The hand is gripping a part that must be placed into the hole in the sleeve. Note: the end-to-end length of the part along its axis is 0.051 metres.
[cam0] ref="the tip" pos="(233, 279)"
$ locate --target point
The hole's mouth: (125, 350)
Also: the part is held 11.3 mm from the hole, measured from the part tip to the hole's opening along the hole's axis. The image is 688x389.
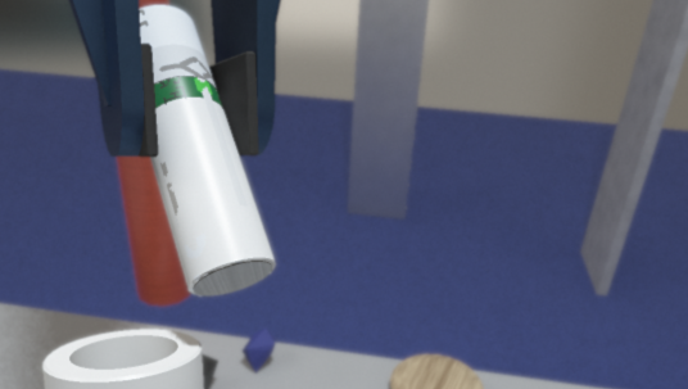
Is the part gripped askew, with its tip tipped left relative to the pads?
No

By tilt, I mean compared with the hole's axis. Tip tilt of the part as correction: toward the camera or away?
As correction, the tip should be tilted 32° away from the camera.

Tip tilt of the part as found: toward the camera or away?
As found, the tip is tilted 32° toward the camera.

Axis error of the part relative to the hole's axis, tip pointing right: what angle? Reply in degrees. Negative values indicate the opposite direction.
11
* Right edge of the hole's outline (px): (178, 345)
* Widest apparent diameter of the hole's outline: 110 px
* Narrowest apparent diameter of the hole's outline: 32 px
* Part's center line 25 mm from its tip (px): (192, 147)
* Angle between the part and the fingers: 34 degrees
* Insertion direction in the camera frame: [0.01, 0.98, 0.18]
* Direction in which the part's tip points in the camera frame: [0.34, 0.90, -0.29]
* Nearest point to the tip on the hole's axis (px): (120, 282)
